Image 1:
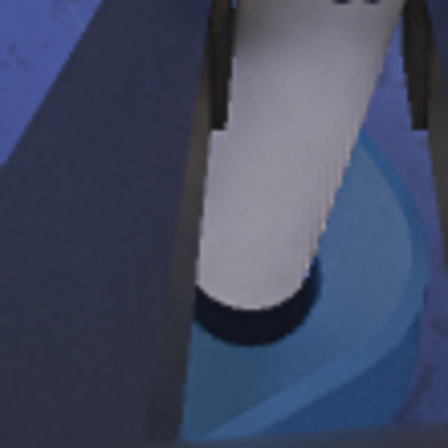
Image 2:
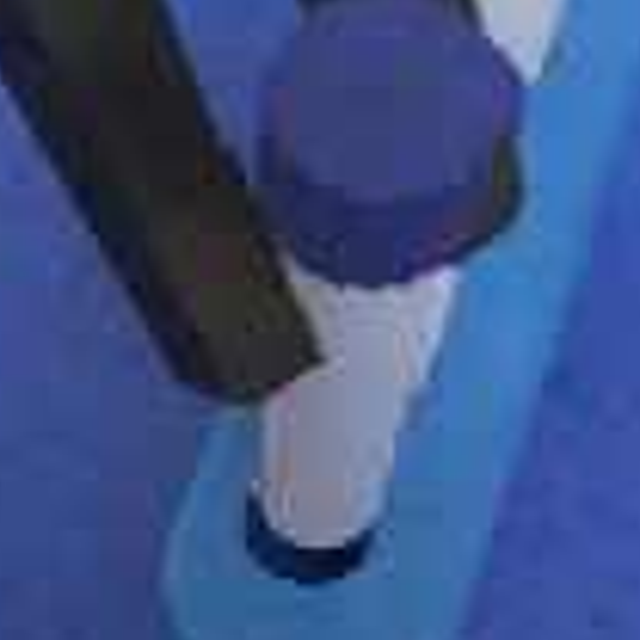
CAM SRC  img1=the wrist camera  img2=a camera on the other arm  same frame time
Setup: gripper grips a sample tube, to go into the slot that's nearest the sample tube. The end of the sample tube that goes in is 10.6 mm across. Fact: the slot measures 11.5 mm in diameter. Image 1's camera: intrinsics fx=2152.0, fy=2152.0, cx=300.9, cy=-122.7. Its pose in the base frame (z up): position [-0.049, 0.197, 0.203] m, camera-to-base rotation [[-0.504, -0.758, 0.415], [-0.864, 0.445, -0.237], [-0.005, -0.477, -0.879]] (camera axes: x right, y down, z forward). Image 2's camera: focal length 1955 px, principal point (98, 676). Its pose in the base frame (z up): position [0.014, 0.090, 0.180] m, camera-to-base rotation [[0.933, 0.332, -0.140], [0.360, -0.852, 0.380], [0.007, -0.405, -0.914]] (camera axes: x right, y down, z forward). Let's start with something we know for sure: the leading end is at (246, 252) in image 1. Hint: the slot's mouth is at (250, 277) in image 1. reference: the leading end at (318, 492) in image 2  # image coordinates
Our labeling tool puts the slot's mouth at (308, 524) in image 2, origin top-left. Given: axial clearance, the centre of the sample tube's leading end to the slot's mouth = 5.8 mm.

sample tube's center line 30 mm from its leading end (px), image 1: (297, 78)
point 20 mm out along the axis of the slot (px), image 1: (243, 194)
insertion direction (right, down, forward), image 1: [0.01, 0.48, 0.88]
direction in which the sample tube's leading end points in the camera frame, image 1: [-0.14, 0.55, 0.83]
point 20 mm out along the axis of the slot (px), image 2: (335, 402)
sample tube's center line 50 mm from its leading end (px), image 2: (366, 204)
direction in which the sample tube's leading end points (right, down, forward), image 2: [0.05, 0.26, 0.97]
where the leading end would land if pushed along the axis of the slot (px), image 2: (311, 525)
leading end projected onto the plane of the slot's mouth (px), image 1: (248, 274)
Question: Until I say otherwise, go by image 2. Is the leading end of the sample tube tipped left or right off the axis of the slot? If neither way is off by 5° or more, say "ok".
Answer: ok
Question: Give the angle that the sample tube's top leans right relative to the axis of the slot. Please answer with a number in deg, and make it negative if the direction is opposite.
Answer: -1
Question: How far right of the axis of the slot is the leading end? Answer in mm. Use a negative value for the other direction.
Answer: 0.3
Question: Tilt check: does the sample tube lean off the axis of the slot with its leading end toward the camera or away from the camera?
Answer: away
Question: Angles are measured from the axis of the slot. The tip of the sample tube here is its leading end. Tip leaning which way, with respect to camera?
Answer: Away from the camera.
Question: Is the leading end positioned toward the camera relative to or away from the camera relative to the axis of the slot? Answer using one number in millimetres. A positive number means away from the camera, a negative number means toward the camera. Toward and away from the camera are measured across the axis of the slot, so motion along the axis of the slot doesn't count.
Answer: -0.1
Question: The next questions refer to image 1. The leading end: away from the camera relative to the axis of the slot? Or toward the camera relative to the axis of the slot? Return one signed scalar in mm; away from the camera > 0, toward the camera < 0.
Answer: 0.2
